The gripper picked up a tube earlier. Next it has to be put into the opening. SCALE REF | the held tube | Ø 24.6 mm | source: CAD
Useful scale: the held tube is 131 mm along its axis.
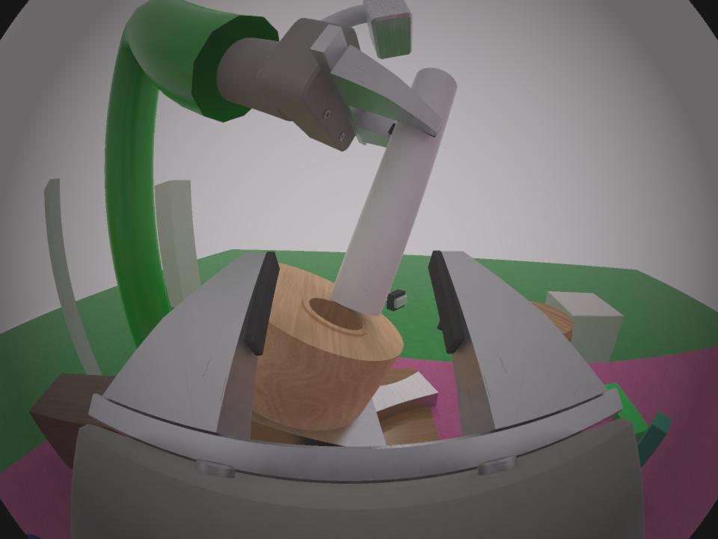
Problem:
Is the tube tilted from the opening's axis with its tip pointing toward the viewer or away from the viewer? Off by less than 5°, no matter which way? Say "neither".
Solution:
toward
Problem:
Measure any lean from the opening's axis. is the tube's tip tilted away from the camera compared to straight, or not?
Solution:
no
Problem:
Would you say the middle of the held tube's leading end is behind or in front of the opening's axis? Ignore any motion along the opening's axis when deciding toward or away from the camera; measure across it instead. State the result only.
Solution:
behind
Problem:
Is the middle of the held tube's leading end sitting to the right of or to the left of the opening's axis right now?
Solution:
right
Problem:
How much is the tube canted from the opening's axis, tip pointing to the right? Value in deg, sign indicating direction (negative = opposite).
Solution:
7
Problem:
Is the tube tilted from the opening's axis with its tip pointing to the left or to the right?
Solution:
right
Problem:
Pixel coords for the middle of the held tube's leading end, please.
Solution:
(354, 306)
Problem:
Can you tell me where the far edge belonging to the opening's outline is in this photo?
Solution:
(341, 305)
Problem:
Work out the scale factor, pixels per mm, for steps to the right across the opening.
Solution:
2.4
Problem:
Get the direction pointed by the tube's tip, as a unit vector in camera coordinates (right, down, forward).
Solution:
[-0.35, 0.94, 0.01]
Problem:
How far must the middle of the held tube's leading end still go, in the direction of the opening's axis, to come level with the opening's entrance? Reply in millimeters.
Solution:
3.5 mm
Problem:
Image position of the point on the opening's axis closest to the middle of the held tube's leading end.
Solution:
(339, 306)
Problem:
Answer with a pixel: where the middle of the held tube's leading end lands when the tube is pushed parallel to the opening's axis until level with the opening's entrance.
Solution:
(351, 312)
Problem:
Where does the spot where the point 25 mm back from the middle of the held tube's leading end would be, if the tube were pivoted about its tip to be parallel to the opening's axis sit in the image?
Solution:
(379, 257)
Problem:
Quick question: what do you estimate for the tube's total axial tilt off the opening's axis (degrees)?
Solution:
11
